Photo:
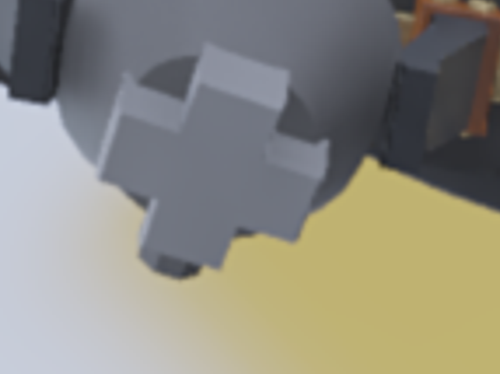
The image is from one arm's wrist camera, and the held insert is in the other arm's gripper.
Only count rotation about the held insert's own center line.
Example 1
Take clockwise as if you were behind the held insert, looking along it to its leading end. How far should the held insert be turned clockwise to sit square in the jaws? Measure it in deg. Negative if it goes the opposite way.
10

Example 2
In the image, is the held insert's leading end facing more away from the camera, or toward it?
Toward

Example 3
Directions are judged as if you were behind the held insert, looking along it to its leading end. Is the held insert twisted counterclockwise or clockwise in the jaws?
Counterclockwise

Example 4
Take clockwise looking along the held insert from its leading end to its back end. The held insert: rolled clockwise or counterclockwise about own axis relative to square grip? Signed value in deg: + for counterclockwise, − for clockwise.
-10
